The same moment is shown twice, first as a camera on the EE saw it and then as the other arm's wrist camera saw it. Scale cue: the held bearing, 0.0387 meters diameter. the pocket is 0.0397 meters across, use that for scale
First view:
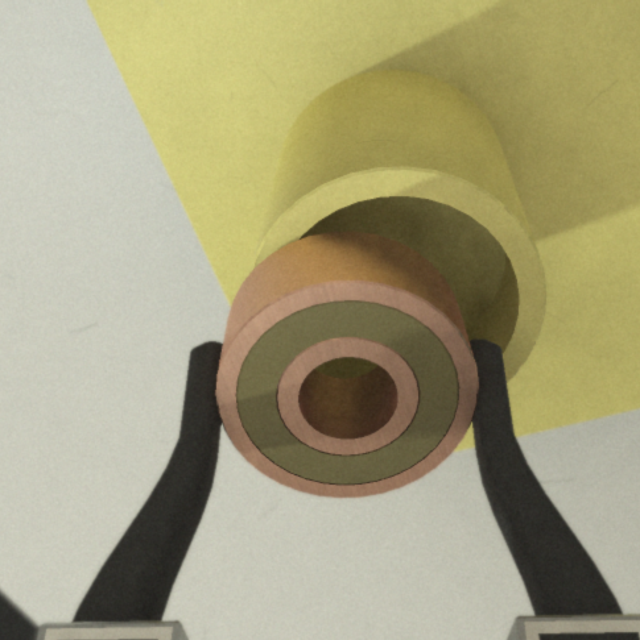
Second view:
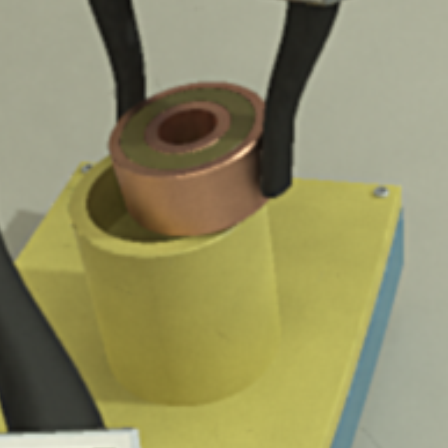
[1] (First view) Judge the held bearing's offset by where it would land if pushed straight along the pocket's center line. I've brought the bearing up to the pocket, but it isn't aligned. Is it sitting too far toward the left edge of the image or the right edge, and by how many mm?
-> The left edge, 8.3 mm

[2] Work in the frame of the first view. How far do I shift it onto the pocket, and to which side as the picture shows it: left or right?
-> 8.3 mm to the right

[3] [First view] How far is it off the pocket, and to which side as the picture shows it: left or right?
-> 8.3 mm to the left

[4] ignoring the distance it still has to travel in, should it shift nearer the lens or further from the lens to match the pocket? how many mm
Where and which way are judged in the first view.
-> nearer the lens, 4.9 mm

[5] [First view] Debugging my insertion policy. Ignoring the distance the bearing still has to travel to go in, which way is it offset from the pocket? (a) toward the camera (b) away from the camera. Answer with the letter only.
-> b

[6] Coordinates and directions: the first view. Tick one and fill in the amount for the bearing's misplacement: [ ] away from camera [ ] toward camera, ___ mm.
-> Away from camera, 4.9 mm

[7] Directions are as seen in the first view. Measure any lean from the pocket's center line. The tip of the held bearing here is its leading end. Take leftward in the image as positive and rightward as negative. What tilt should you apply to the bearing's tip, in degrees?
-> -3.2°

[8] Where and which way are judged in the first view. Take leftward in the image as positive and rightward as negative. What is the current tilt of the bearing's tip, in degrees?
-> 3.2°

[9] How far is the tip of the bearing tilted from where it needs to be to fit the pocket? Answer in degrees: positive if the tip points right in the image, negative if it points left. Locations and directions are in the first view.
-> -3.2°

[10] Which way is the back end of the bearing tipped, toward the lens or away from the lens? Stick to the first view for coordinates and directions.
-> Toward the lens
